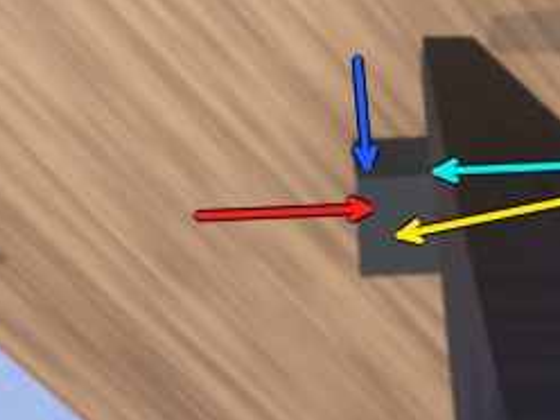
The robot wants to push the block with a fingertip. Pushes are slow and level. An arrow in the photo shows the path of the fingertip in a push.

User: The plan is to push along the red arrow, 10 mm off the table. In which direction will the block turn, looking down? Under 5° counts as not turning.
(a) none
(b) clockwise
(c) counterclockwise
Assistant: a

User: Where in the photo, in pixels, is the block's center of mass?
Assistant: (404, 203)

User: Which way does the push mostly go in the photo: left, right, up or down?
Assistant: right
